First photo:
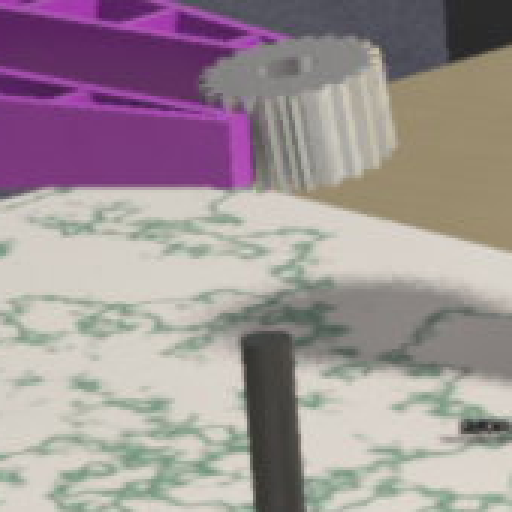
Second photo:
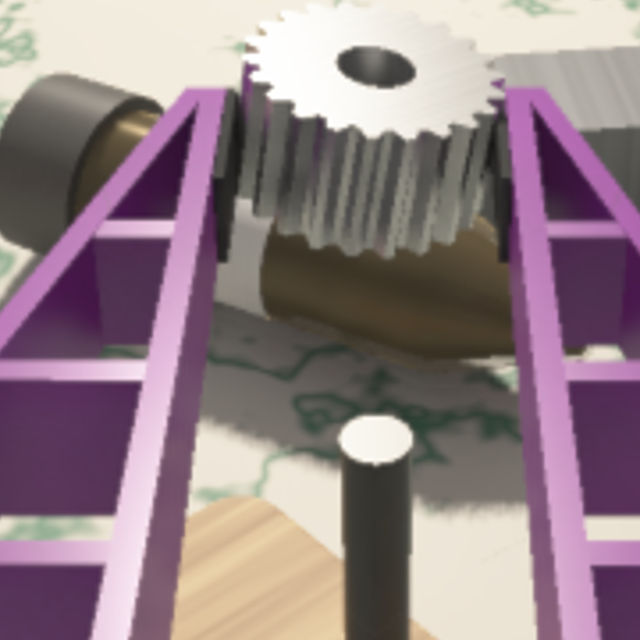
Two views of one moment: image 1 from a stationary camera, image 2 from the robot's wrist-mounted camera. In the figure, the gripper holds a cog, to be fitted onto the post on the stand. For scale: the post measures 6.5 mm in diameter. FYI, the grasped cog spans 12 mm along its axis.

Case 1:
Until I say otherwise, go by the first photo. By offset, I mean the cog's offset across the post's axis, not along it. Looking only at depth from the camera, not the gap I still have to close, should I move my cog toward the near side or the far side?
Toward the far side.

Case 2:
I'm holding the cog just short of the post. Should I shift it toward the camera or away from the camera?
I should shift it away from the camera.

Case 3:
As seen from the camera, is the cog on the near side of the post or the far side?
near

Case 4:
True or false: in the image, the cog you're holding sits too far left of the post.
False

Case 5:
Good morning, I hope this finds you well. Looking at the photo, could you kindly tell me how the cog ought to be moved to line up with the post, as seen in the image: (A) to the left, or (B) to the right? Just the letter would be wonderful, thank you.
A

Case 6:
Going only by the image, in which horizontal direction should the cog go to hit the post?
Leftward

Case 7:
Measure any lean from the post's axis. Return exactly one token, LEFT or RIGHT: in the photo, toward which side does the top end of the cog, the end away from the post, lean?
LEFT

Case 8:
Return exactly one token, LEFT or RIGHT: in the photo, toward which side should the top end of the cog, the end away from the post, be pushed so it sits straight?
RIGHT

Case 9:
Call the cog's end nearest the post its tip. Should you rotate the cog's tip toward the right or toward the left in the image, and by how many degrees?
Toward the left, 6°

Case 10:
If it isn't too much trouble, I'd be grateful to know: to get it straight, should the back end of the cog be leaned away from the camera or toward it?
Away
